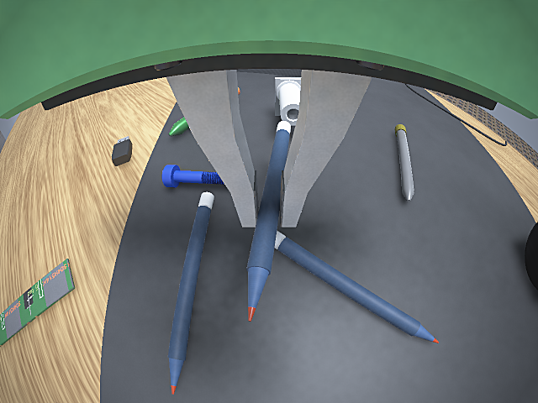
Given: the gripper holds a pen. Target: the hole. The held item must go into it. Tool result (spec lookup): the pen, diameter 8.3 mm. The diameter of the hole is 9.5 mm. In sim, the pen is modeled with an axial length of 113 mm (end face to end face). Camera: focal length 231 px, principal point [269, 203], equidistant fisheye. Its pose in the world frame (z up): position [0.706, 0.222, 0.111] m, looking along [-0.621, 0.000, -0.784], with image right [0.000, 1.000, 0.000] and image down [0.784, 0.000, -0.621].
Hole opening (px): [293, 114]
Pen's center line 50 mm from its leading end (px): [274, 179]
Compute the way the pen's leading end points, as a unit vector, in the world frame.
[-0.99, 0.14, -0.05]
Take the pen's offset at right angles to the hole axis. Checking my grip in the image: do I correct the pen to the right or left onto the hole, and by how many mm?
Right, 7 mm
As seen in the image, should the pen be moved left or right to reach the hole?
Right
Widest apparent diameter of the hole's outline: 13 px
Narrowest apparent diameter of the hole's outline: 11 px
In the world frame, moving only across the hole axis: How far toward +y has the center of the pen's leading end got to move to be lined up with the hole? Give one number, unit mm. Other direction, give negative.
8
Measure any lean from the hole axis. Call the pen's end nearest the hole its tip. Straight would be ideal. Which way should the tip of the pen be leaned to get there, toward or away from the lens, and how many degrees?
Toward the lens, 4°
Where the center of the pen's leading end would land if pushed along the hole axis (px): [282, 105]
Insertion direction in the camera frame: [0.00, -0.78, 0.62]
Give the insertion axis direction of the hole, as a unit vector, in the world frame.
[-1.00, 0.00, 0.00]
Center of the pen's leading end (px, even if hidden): [284, 125]
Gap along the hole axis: 28 mm
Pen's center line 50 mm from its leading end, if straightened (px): [289, 184]
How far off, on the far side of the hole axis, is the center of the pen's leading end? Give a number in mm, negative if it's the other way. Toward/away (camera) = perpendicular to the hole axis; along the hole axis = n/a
-9
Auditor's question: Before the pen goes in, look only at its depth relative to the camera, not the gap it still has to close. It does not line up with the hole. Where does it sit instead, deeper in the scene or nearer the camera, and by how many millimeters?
Nearer the camera, 9 mm
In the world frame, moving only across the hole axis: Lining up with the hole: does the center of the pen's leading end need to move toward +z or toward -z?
-z
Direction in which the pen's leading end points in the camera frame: [0.14, -0.75, 0.65]
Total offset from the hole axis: 11 mm
